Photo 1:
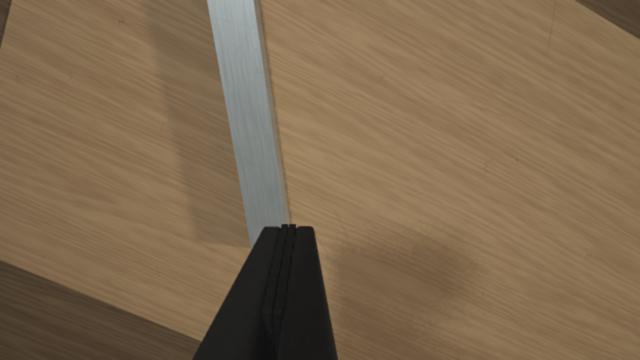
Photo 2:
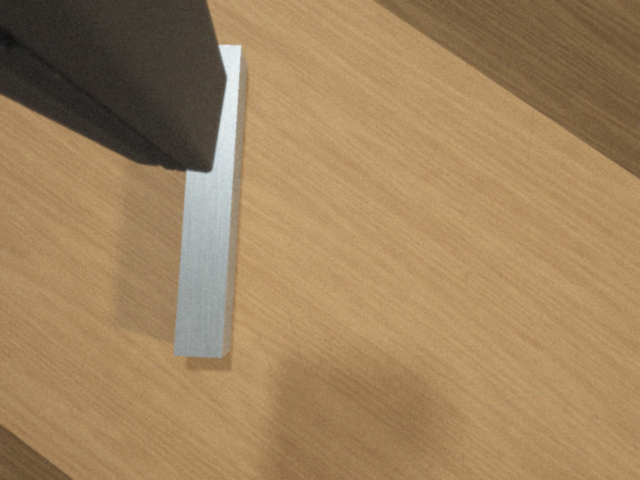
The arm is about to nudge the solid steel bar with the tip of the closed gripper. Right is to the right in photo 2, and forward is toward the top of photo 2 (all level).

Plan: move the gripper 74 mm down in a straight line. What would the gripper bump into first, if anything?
Nothing
